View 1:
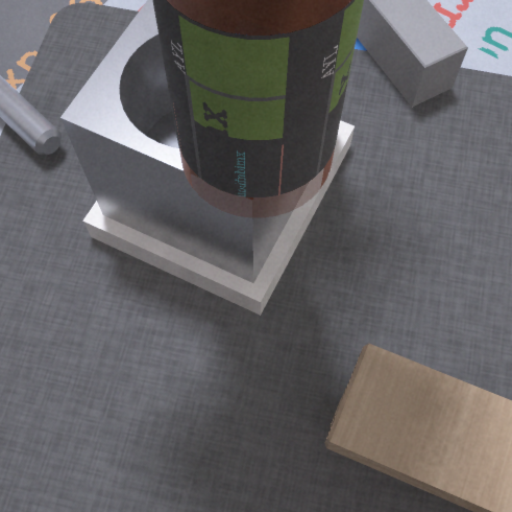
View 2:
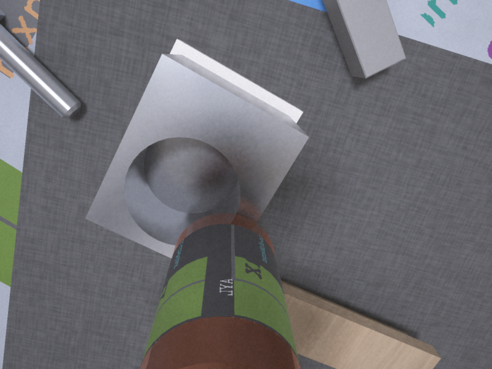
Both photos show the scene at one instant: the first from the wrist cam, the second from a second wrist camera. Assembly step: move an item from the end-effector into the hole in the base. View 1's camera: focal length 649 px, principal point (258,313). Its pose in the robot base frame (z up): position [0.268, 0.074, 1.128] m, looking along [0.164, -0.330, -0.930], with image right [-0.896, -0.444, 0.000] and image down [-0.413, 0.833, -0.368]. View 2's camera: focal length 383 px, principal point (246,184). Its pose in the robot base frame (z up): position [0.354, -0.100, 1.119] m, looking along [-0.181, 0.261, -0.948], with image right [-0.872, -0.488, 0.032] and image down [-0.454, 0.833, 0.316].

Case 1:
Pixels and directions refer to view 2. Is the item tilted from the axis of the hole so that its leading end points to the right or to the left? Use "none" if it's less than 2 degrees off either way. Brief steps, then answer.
Leading end at (224,257)
50 mm back along its center line: (222,338)
If it were straight, that would be at (220,337)
The difference has a component of 1.4 px to the right
At about 3.21 px/mm, that's 1.4 / 3.21 = 0.4 mm
Its back end leans asin(0.4 / 50) = 0° that way
Final answer: none
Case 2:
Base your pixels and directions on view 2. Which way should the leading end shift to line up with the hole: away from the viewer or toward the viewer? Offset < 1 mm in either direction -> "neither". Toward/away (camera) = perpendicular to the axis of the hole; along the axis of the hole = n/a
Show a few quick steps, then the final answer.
View 2: leading end at (224,257), hole at (182,194)
View 1: leading end at (256,155), hole at (197,84)
Let g be the gap along the axis, d the offset away from view 2's camera, and s the offset to the right in view 2
s ≈ 21.8 mm
In view 2 it looks 19.6 mm out along the axis: 0.36 g + 0.92 d - 0.17 s = 19.6
In view 1 it looks -20.8 mm out along the axis: 0.66 g - 0.72 d - 0.2 s = -20.8
Solving: g = 1.9 mm, d = 24.6 mm
Final answer: toward
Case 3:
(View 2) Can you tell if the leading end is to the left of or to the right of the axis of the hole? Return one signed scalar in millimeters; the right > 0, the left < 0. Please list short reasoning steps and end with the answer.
Leading end at (224,257), hole at (182,194)
Gap along the axis ≈ 2.2 mm
Pushed straight in, it lands at (224,254)
Its miss has a component of 51.3 px to the right
Scale that way ≈ 2.35 px/mm
Offset = 51.3 / 2.35 = 21.8 mm
Final answer: 21.8
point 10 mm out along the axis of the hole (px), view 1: (194,60)
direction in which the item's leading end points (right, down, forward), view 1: [-0.01, 0.36, 0.93]
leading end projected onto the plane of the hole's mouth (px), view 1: (256,160)
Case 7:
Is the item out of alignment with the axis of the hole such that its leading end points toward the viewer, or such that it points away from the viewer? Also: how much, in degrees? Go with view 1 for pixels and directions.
0 degrees
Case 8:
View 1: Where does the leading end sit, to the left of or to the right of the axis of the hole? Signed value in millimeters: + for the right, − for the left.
16.0
